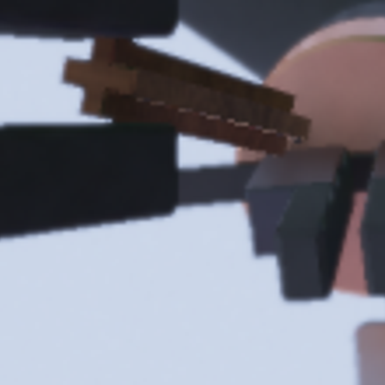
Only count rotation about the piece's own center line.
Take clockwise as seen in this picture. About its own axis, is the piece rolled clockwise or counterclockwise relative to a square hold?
Clockwise
